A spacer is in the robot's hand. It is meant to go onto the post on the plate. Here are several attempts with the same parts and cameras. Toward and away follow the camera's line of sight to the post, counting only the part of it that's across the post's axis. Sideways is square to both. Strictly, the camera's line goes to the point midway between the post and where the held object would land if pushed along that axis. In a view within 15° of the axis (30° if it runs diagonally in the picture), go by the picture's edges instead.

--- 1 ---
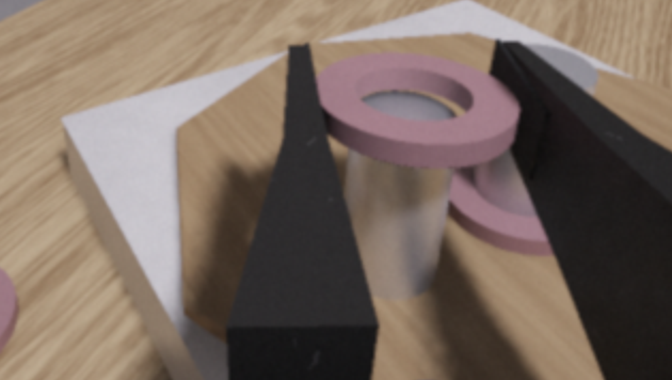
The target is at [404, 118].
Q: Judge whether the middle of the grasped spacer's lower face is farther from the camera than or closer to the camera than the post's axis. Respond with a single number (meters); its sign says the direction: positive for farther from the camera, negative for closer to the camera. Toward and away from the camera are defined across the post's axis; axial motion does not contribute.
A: -0.0028
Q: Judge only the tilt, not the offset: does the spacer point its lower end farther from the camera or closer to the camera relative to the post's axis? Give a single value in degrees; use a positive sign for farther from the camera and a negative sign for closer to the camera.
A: -6
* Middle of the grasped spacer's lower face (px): [410, 114]

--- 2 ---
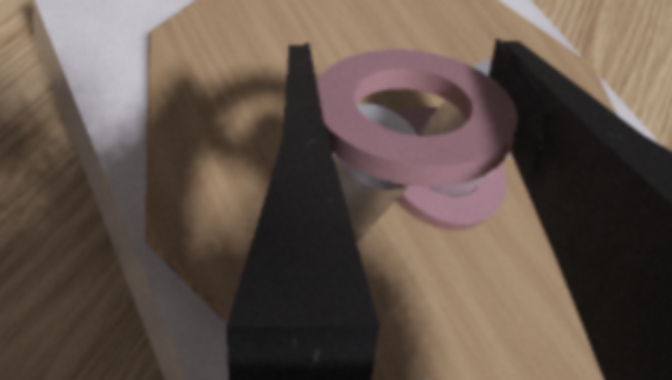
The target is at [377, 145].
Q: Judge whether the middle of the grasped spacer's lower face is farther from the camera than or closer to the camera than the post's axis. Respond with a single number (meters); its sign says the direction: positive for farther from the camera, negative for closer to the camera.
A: -0.0045
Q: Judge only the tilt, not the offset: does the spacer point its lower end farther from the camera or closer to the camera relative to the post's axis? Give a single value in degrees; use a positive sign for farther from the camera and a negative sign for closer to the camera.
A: -9
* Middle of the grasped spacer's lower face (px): [409, 120]

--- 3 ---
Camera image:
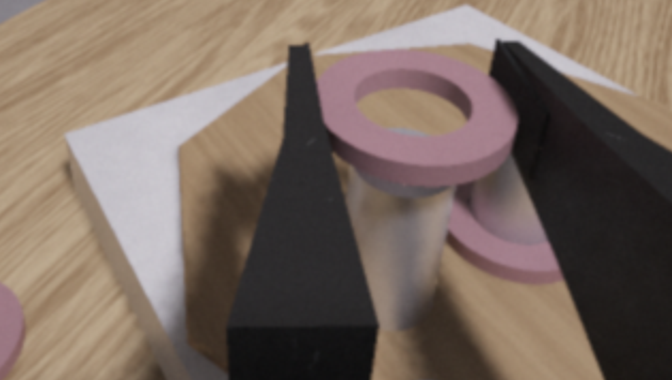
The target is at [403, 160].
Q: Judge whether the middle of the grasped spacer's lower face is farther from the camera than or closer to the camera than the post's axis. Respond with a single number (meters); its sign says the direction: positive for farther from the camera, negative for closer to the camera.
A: 0.0000
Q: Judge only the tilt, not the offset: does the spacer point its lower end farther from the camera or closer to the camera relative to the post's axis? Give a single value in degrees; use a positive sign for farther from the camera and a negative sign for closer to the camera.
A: 0
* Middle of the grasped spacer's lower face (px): [409, 120]

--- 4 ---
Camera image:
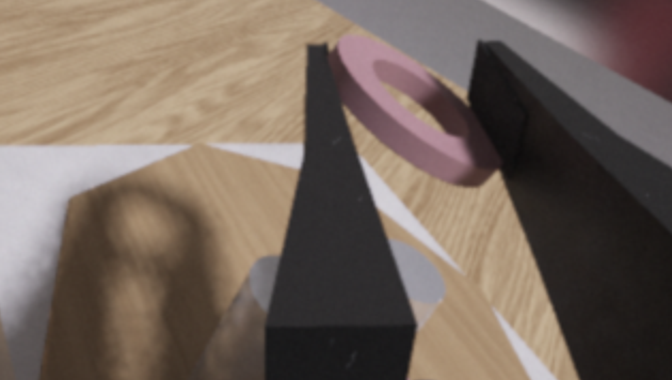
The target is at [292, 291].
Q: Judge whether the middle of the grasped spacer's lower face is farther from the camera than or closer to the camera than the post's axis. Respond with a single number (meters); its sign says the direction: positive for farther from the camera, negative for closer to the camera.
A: -0.0016
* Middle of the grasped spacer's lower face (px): [404, 115]

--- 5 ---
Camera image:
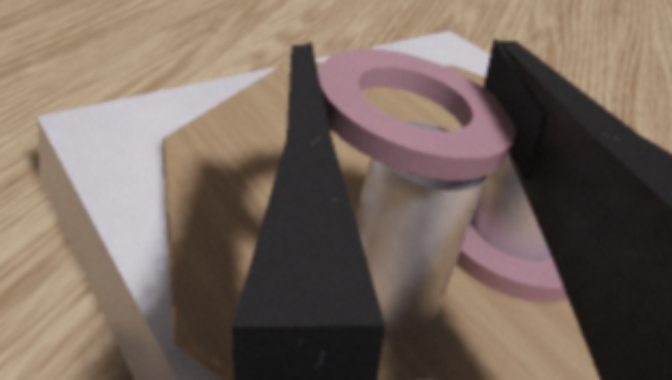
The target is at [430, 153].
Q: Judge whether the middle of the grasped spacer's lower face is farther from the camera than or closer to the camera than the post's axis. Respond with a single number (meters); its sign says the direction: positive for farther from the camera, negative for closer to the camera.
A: 0.0026
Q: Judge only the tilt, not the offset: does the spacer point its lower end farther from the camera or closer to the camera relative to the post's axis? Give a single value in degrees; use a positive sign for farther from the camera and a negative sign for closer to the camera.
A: -2
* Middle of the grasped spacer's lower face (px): [407, 117]

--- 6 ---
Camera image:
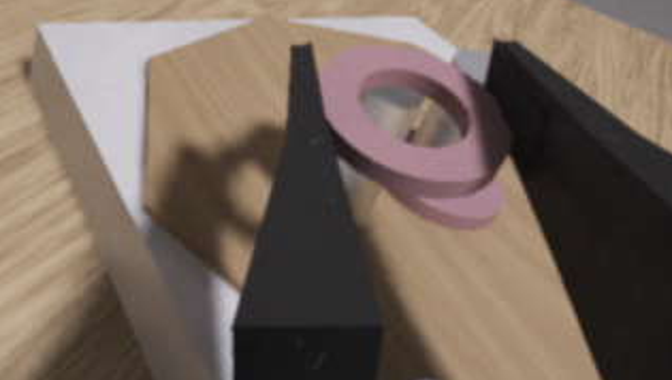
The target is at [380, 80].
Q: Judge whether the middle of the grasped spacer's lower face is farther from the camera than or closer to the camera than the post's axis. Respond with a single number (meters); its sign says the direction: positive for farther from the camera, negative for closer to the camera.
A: -0.0222
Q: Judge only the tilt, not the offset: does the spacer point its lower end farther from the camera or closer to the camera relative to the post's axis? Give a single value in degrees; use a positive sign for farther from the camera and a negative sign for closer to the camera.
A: 10
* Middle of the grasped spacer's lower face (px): [405, 124]
